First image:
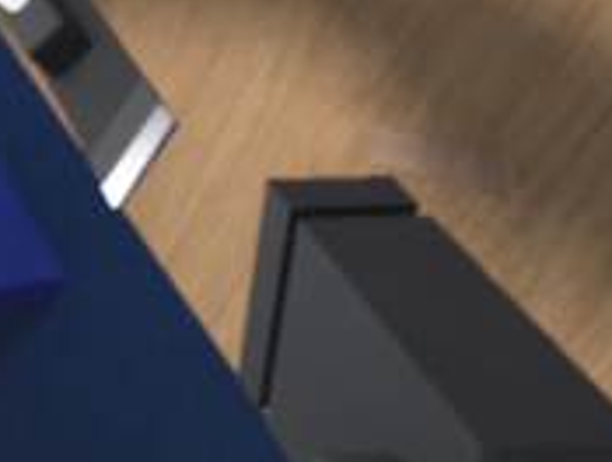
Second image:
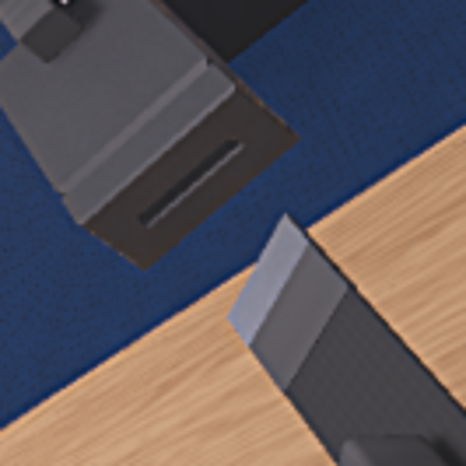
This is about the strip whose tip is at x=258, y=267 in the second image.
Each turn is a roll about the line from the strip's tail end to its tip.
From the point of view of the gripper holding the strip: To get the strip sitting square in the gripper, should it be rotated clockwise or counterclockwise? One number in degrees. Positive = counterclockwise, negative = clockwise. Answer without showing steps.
17

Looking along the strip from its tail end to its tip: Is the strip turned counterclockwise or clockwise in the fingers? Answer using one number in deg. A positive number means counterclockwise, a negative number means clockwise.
-17

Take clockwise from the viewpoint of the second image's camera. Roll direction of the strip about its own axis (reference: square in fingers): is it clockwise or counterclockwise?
clockwise

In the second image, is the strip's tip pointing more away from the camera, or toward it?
away

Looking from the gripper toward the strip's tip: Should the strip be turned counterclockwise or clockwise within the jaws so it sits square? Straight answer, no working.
counterclockwise
